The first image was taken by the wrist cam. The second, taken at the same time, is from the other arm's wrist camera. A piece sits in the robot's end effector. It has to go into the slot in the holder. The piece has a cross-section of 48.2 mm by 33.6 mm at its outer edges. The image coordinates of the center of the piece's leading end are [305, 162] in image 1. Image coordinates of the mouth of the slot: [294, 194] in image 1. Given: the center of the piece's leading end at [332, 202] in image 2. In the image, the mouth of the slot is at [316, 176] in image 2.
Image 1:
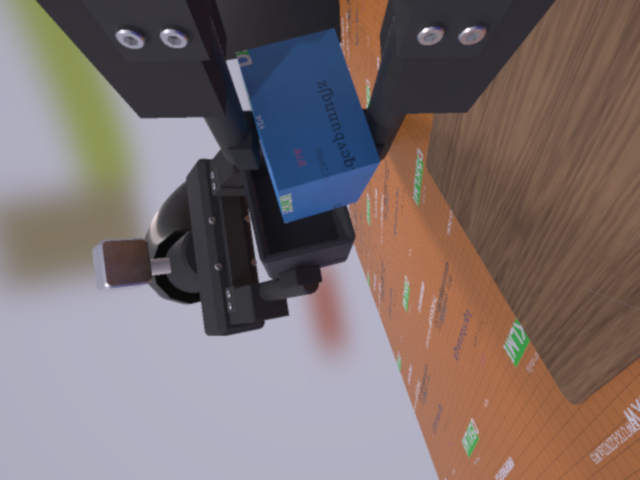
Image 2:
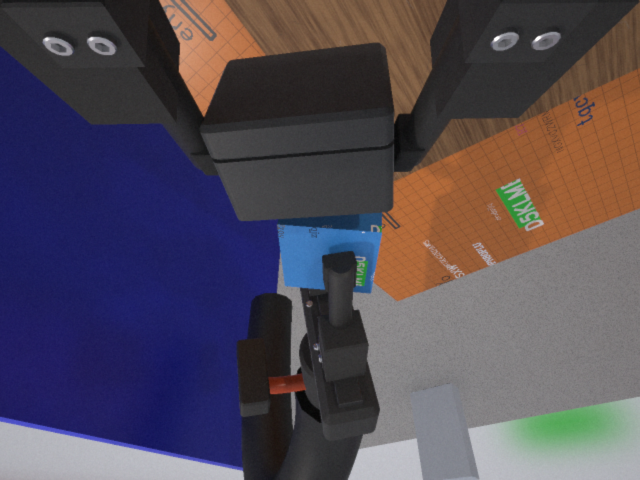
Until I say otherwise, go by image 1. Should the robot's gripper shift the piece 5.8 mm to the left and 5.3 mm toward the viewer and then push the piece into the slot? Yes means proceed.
No. Swing the piece's back end 7.8° away from the viewer, pivoting on its leading end. Turn it 3.3° clockwise, as seen from its back end. Then make that move, and guide it straight in.
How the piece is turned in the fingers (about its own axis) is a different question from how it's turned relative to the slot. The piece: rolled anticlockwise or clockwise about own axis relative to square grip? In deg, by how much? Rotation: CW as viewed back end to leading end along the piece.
15.6° anticlockwise
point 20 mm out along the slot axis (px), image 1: [293, 176]
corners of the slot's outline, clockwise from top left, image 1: [245, 155], [319, 139], [347, 235], [267, 254]
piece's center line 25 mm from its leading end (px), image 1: [306, 139]
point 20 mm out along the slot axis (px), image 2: [322, 208]
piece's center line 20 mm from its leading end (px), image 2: [331, 230]
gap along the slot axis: 23.2 mm
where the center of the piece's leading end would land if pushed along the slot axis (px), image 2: [326, 165]
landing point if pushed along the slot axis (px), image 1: [305, 184]
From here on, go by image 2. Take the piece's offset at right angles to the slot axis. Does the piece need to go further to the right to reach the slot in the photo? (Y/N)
N
